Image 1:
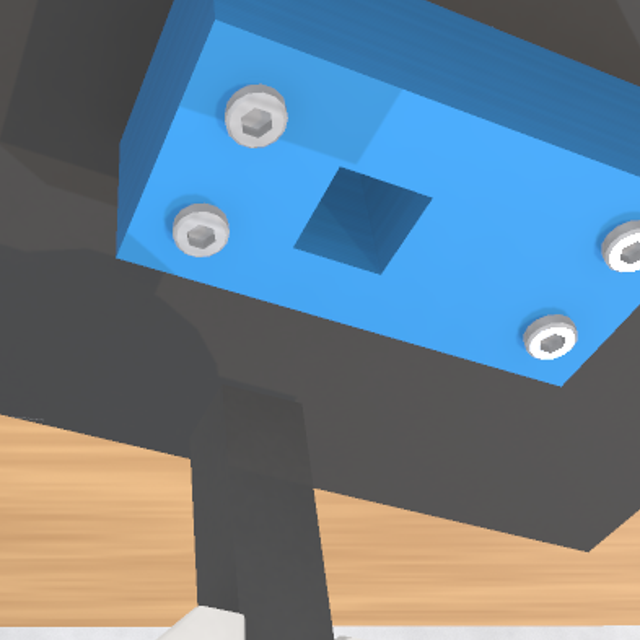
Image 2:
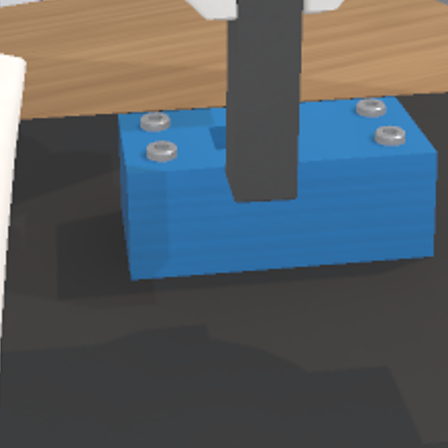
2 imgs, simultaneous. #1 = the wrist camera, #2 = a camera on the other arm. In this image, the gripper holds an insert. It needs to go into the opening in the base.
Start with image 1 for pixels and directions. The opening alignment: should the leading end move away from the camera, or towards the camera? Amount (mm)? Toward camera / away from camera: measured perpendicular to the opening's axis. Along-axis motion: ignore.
18.8 mm towards

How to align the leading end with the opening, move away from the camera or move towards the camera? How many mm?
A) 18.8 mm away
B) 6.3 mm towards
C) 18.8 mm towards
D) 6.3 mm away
C

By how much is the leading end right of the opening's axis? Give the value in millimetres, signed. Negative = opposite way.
-12.3

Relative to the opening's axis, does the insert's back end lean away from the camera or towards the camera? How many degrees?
1.5° away

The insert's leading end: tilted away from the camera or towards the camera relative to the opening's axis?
towards

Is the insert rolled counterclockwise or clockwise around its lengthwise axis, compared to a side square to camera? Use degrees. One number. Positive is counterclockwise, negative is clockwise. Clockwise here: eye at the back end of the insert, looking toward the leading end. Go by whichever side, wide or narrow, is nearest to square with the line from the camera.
-27.2

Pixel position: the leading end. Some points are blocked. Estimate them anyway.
(244, 417)

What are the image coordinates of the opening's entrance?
(361, 223)

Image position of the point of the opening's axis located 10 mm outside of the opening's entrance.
(378, 305)

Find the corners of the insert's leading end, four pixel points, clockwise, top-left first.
(224, 384), (295, 401), (263, 448), (195, 433)

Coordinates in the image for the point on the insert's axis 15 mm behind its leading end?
(256, 547)

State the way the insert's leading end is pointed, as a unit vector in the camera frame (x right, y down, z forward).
[-0.03, -0.80, 0.60]

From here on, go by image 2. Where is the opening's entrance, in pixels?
(239, 136)

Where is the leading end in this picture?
(260, 188)

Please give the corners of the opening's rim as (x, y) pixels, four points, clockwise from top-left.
(208, 127), (261, 123), (271, 145), (215, 149)

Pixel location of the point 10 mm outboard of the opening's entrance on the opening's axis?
(238, 74)

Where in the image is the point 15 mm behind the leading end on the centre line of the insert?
(262, 83)

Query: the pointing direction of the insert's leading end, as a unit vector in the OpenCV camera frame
[0.00, 0.96, 0.28]

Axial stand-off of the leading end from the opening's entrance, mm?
2.4 mm

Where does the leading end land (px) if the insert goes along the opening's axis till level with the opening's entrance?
(260, 204)

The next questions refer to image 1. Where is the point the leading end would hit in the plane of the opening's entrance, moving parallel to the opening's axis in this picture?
(243, 399)

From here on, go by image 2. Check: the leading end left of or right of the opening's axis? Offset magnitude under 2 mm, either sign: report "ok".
right

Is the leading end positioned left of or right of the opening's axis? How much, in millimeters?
2.9 mm right
